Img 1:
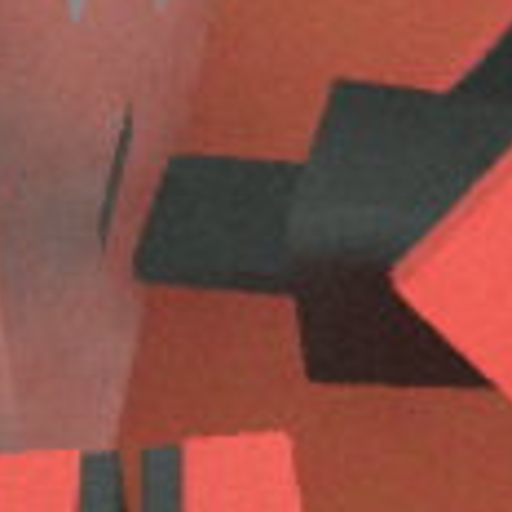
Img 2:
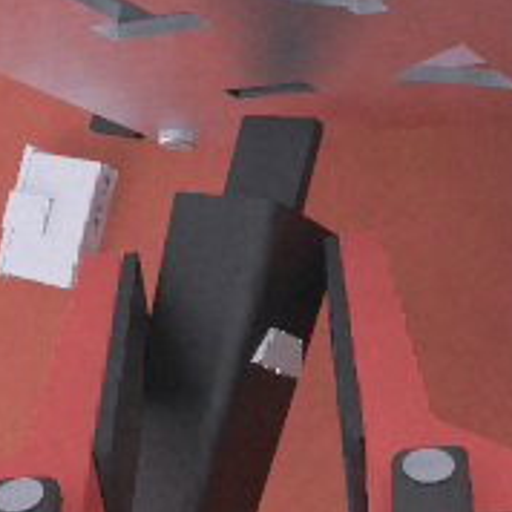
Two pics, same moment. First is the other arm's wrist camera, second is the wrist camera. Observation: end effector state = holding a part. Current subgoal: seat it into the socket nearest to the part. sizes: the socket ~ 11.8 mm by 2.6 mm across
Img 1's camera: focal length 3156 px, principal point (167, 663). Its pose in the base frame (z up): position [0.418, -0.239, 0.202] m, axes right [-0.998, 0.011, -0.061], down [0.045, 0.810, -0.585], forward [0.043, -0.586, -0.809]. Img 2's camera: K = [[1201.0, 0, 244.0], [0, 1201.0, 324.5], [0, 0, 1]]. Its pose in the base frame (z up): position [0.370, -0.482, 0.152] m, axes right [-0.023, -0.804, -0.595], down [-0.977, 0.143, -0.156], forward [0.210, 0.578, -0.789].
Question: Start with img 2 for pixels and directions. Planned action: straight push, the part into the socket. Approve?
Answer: Not yet. Tilt the part's rear end 7° to the right, pivoting on its tip. Shift the part 0.21 cm to the left and 0.31 cm nearer to the camera. Then guide it straight in.
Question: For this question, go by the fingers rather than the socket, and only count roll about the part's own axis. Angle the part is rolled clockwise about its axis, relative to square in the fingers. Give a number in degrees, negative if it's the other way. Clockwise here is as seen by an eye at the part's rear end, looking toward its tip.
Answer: -31
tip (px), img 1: (152, 216)
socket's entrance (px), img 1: (116, 175)
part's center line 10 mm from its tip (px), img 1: (284, 227)
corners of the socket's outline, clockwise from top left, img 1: (128, 104), (131, 130), (103, 247), (100, 221)
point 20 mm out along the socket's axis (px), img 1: (389, 197)
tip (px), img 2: (283, 118)
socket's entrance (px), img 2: (270, 90)
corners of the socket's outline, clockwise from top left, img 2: (226, 91), (303, 82), (315, 89), (238, 97)
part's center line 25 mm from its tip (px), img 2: (235, 308)
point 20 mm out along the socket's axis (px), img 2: (250, 248)
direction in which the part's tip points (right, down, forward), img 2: [0.24, -0.96, 0.12]
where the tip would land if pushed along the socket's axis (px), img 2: (285, 99)
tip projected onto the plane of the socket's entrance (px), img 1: (119, 214)
